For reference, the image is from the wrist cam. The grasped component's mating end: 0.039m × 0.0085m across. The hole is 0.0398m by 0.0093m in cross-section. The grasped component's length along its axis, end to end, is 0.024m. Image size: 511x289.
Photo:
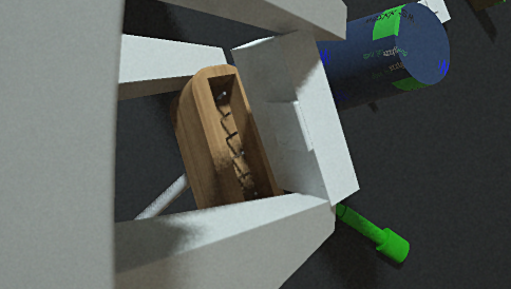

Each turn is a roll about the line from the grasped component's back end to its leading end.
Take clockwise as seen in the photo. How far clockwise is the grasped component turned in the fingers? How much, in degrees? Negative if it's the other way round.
-25
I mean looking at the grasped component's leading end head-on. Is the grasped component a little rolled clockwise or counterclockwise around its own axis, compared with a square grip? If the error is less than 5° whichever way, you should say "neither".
Clockwise
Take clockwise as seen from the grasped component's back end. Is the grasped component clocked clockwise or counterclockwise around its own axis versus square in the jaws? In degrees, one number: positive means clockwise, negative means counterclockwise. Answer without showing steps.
-25
